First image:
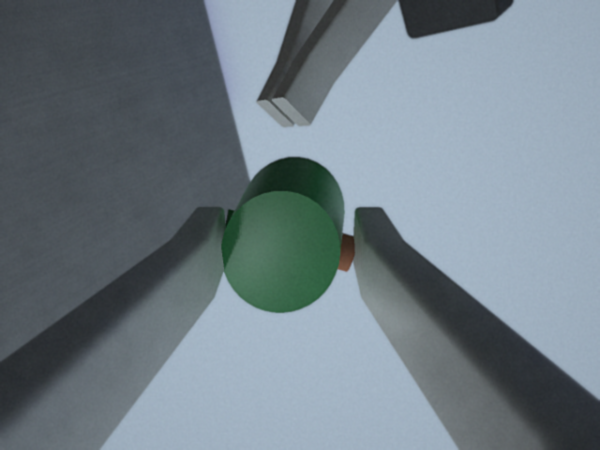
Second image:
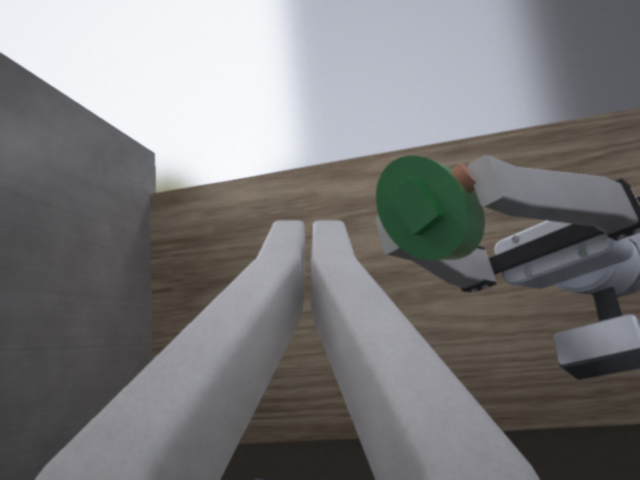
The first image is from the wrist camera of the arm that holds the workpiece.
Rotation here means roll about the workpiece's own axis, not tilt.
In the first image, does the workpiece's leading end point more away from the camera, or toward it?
away

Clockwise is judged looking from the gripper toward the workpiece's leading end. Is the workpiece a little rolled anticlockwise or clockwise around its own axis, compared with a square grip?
clockwise
